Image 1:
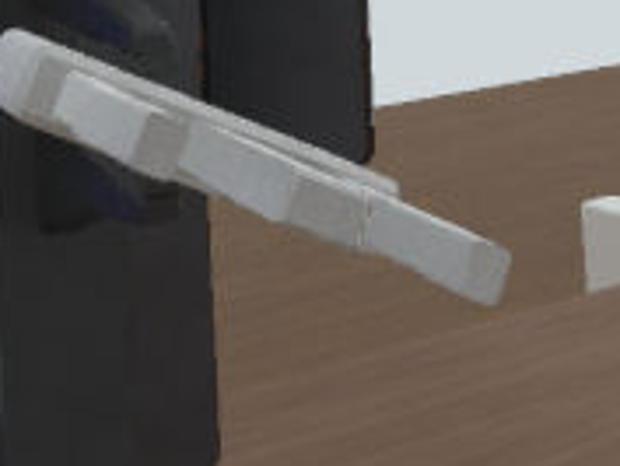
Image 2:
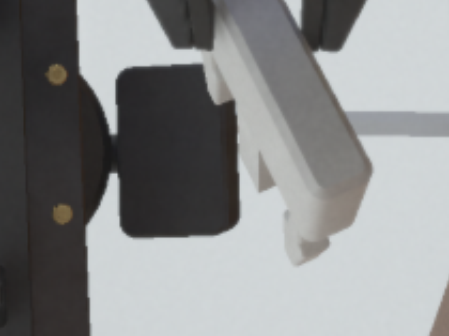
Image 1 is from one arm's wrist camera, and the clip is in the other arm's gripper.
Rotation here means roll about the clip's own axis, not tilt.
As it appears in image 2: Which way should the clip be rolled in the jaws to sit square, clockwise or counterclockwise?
Clockwise
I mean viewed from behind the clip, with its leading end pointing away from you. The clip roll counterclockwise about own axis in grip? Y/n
Yes
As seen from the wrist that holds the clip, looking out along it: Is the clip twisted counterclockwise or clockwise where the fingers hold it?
Counterclockwise
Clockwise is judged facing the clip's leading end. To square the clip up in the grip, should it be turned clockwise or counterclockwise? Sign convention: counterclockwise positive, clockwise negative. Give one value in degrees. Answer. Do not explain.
26
